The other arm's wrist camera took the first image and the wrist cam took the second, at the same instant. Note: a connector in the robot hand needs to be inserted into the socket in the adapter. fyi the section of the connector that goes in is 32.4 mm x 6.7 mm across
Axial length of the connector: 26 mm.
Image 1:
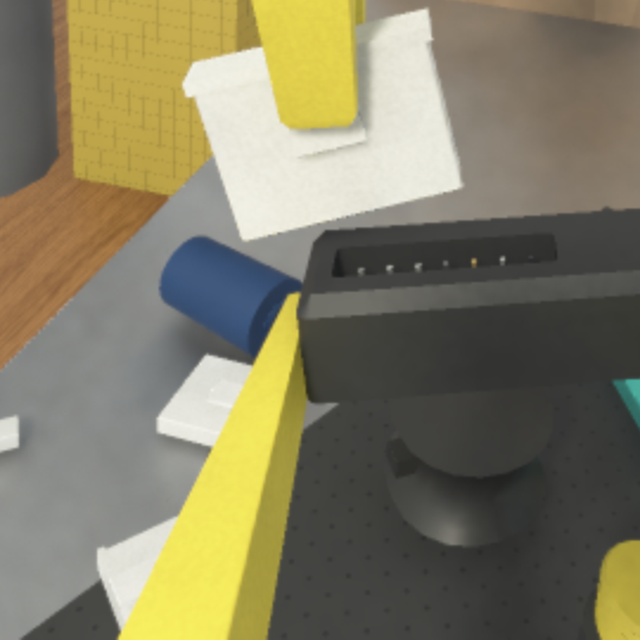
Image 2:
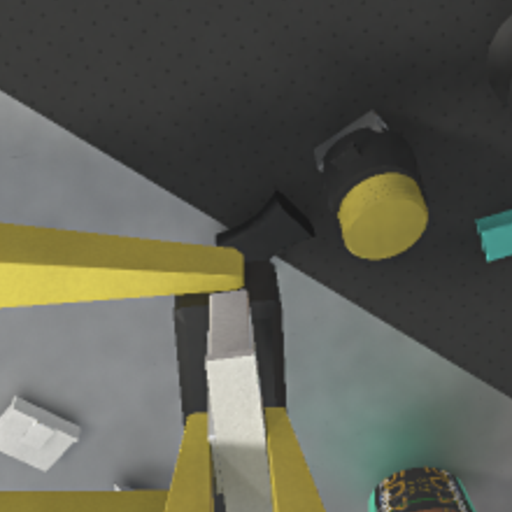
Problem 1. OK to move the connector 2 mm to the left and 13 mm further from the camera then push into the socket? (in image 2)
Not yet. Swing the connector's rear end 9° further from the camera, pivoting on its leading end. Roll it 4° clockwise, as seen from its rear end. Then make that move, and slide it straight in.
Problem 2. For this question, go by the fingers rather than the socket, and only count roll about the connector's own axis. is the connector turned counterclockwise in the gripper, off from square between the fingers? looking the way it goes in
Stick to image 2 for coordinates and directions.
yes
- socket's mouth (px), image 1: (445, 254)
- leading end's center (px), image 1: (354, 203)
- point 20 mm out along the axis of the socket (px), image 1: (436, 133)
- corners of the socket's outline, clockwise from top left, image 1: (336, 248), (553, 232), (558, 261), (330, 277)
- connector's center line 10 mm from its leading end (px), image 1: (337, 144)
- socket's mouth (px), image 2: (230, 406)
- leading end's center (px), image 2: (239, 376)
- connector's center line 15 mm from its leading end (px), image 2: (241, 423)
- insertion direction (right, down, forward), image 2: [-0.06, -0.33, 0.94]
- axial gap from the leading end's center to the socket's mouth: 8 mm
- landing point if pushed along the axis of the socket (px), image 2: (237, 348)
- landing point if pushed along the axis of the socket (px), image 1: (359, 252)
